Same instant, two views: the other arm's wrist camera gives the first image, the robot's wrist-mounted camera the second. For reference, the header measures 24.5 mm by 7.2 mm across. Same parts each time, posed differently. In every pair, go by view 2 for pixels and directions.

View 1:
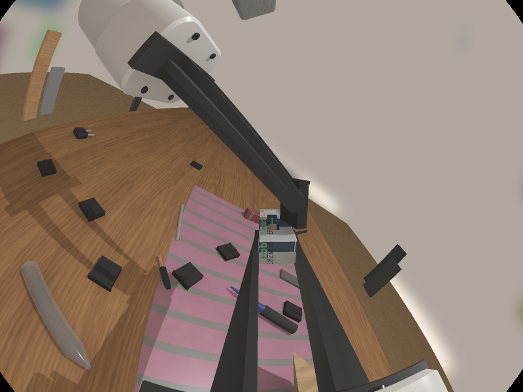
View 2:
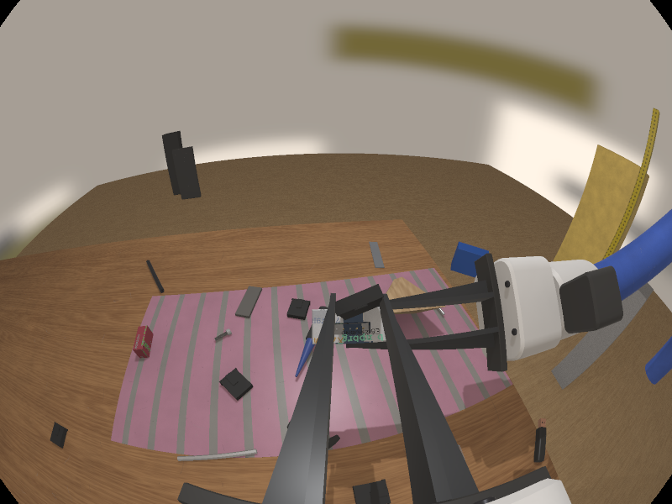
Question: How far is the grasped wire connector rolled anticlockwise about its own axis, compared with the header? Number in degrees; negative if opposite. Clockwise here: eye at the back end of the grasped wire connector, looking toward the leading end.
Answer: 19

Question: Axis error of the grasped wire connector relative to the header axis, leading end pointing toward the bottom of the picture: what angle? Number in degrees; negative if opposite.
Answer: 0
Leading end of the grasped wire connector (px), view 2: (361, 307)

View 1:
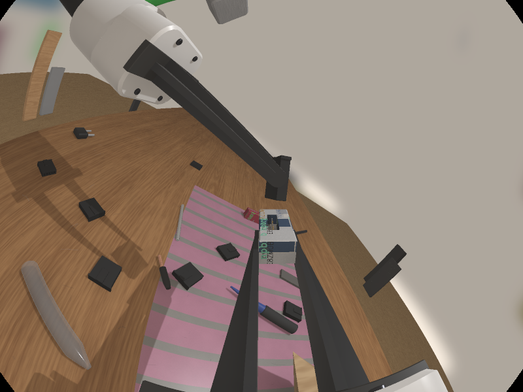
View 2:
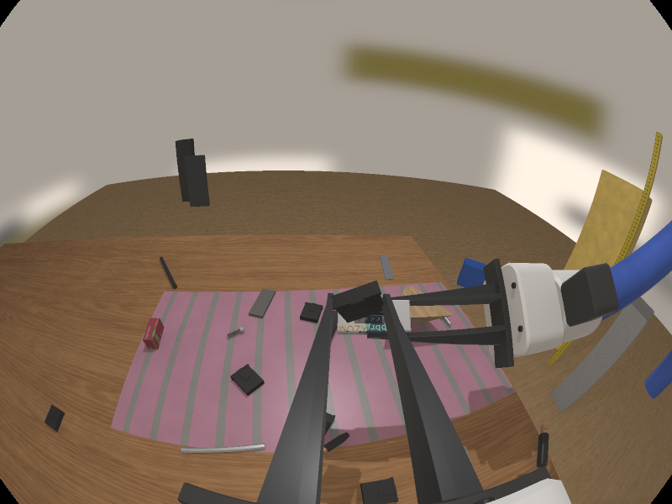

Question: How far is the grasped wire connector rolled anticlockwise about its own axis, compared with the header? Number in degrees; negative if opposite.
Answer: 16

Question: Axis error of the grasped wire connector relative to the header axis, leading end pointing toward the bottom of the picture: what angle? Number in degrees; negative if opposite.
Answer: 7
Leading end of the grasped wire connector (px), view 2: (365, 311)
